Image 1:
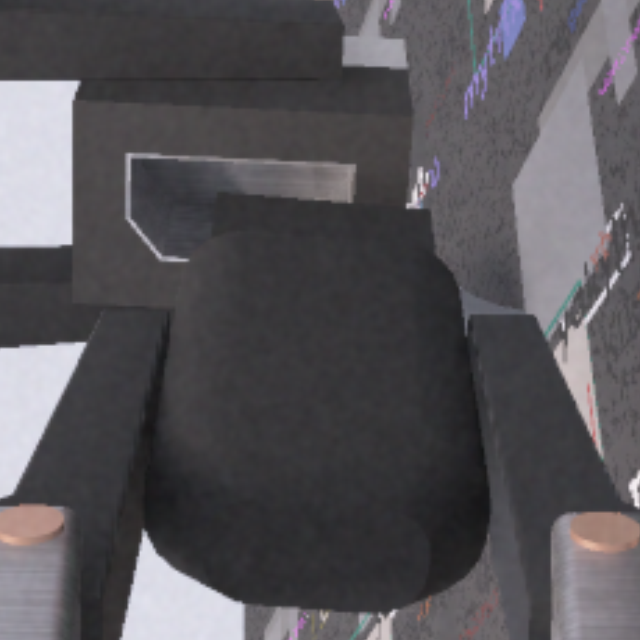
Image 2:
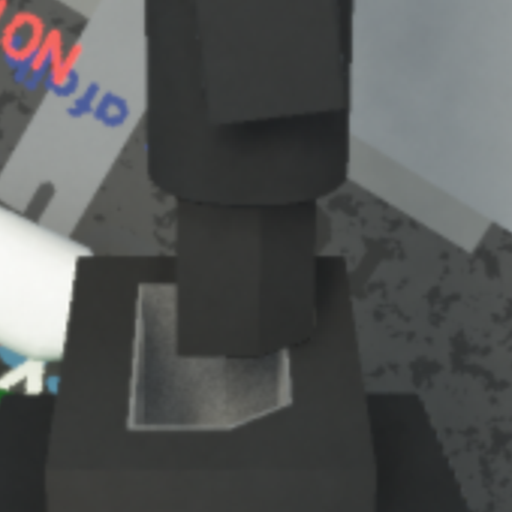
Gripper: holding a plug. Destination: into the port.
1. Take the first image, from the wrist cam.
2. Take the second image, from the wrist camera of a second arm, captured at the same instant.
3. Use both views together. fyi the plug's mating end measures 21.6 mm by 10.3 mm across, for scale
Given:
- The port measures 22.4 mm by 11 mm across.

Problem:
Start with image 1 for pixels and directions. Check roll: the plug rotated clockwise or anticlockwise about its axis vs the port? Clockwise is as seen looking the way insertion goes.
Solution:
Clockwise

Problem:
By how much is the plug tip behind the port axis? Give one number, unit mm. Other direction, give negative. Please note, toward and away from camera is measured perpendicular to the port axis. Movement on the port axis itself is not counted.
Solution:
3

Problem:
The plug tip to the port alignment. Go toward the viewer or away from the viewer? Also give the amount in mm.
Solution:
3 mm toward
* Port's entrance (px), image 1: (239, 211)
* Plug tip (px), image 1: (319, 245)
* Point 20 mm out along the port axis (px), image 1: (229, 302)
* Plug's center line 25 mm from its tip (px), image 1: (318, 365)
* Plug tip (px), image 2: (248, 294)
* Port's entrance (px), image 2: (210, 351)
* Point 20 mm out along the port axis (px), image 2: (210, 107)
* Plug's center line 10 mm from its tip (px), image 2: (249, 180)
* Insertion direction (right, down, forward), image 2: [0.00, 0.92, 0.40]
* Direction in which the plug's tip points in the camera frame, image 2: [0.00, 0.92, 0.40]
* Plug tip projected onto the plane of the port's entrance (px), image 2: (248, 302)
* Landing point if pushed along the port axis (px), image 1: (319, 242)
